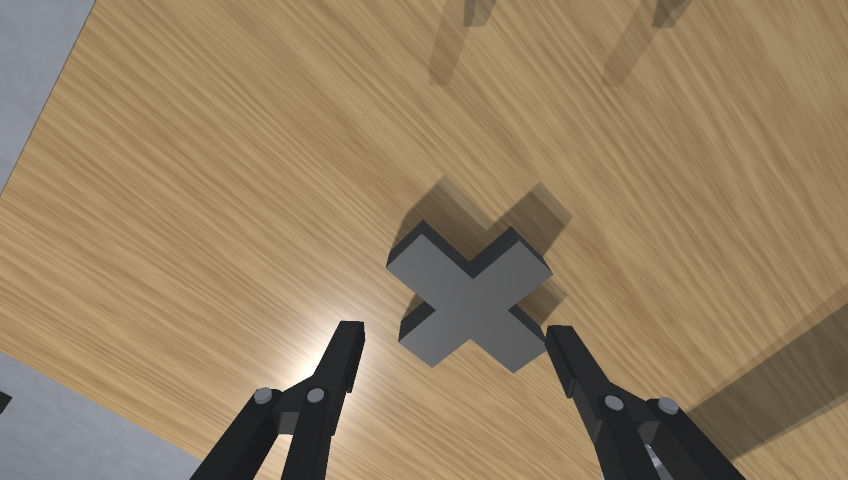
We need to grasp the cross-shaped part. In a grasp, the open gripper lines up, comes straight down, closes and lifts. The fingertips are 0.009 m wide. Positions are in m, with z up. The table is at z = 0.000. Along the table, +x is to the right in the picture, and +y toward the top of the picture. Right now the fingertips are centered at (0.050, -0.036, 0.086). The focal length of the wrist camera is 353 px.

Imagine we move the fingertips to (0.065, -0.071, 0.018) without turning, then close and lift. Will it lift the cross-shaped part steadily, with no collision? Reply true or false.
true
